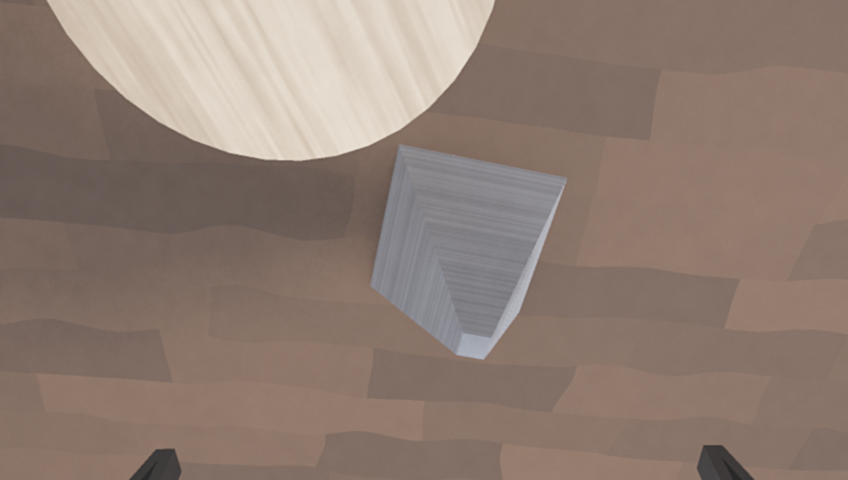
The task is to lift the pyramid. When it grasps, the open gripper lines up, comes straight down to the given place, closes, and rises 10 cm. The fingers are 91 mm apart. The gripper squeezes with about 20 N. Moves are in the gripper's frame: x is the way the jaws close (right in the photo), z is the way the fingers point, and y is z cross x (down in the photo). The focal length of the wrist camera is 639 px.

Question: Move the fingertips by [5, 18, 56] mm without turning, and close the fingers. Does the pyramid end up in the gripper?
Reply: No.

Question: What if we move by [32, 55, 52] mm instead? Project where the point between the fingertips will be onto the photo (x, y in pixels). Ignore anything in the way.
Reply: [547, 442]

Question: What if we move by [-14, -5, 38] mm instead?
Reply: [373, 305]

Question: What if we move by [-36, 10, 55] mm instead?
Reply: [295, 313]

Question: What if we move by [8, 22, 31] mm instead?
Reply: [470, 417]
